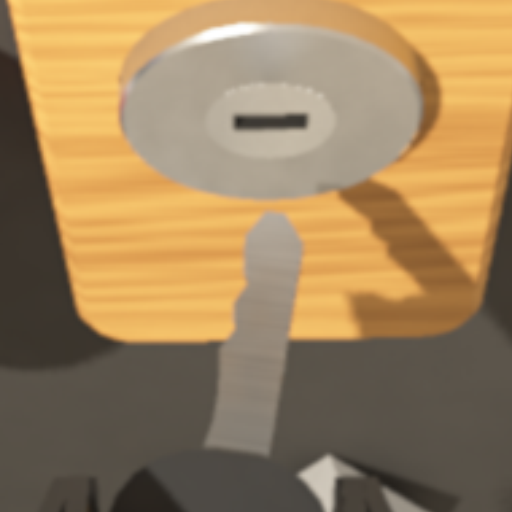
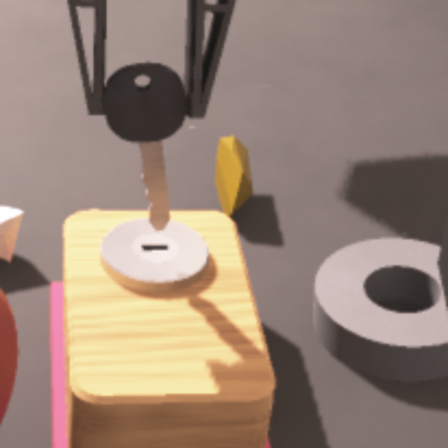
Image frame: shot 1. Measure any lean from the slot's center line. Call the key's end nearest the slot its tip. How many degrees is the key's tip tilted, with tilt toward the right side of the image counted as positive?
9°

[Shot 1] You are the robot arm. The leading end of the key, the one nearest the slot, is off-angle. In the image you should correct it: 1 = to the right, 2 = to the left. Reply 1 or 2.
2

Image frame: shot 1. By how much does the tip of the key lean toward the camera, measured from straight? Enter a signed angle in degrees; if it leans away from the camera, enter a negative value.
-4°

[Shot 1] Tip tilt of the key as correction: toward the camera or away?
As correction, the tip should be tilted 4° toward the camera.

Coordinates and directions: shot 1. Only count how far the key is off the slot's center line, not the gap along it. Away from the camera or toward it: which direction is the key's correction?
Toward the camera.

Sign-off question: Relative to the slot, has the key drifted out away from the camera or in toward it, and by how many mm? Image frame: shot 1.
Out away from the camera, 3.4 mm
